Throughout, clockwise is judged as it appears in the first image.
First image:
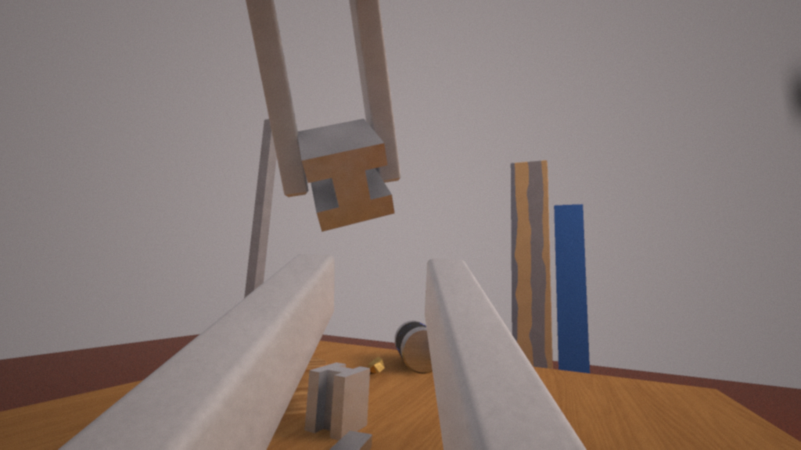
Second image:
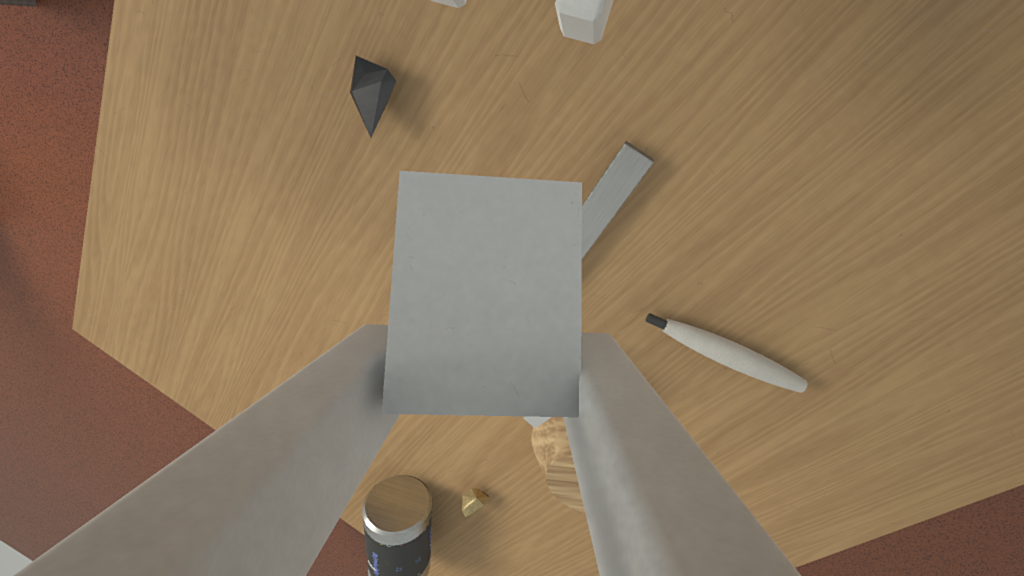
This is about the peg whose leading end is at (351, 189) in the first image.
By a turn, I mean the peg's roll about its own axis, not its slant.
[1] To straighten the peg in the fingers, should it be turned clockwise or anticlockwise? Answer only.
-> Clockwise
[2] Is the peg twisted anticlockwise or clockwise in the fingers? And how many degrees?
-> Anticlockwise, 4.8°
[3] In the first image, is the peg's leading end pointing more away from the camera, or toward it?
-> Toward
